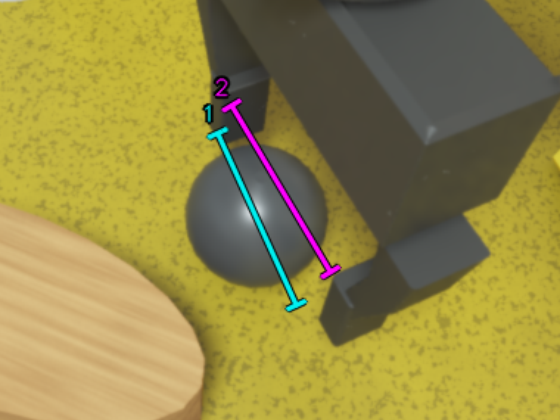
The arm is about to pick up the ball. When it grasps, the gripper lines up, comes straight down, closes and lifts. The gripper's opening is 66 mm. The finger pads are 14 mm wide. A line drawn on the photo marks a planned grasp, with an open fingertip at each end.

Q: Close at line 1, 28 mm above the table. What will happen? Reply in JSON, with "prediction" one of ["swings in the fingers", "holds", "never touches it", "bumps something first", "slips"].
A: {"prediction": "holds"}
